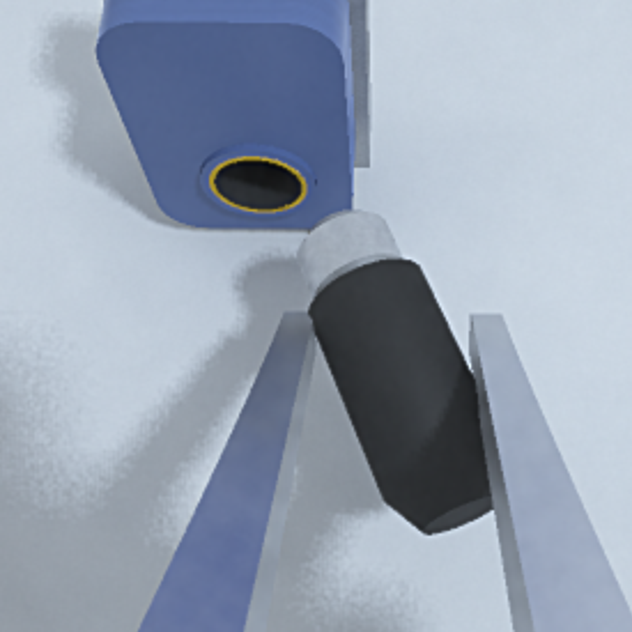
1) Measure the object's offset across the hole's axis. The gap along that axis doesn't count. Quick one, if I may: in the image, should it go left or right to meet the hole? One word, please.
left
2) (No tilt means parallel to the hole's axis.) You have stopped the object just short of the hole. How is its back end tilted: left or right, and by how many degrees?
Right, 22°
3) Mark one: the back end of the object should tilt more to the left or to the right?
left
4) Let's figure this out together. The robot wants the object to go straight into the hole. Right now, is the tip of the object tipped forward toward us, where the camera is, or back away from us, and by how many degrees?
Back away from us, 4 degrees.
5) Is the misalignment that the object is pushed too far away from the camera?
No
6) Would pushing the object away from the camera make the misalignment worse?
No
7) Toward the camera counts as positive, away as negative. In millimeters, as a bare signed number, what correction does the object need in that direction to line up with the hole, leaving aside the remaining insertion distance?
-15.4
